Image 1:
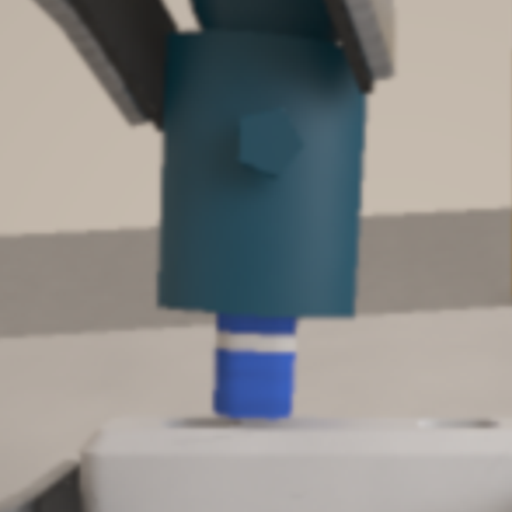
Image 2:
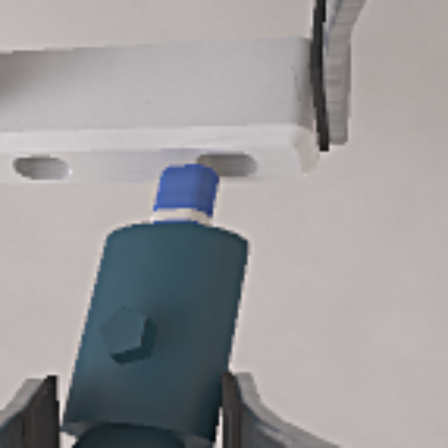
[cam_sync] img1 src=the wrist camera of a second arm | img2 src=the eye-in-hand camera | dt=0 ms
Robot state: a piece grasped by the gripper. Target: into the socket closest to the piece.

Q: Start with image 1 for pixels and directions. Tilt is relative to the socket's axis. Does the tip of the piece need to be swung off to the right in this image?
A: Yes.
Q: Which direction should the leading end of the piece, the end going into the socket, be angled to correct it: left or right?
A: right
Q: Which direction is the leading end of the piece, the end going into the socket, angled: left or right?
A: left
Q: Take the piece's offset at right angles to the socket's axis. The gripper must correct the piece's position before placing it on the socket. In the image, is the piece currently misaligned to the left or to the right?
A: To the right
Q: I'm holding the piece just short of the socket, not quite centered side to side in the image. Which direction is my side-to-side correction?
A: Leftward.
